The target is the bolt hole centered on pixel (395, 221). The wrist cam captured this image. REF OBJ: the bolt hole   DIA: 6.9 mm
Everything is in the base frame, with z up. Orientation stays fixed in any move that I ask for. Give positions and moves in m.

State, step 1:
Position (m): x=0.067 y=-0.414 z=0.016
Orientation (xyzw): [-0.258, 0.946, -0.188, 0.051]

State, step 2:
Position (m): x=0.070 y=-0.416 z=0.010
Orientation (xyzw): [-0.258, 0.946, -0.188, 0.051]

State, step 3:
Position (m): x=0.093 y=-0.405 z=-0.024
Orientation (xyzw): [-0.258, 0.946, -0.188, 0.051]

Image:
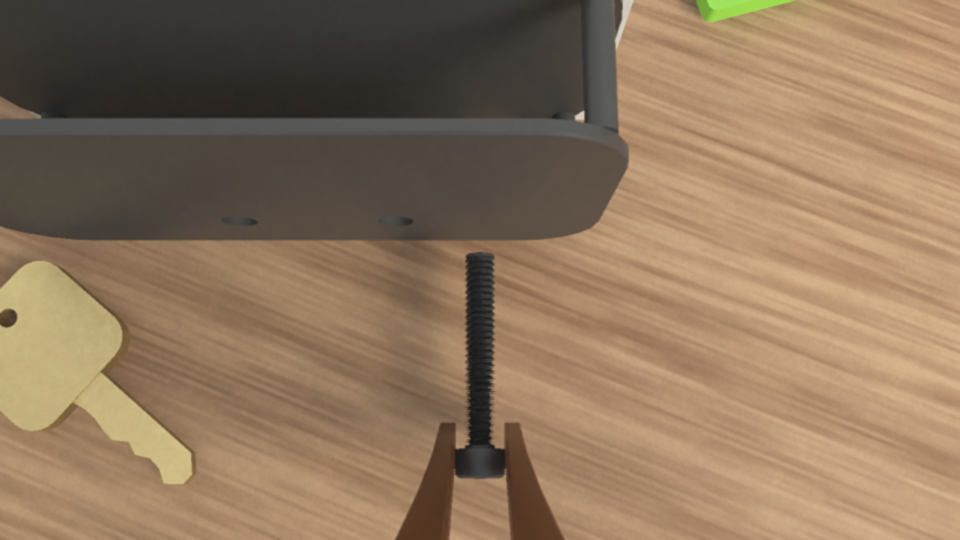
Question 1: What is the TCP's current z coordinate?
-0.024 m
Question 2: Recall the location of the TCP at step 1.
x=0.067 y=-0.414 z=0.016
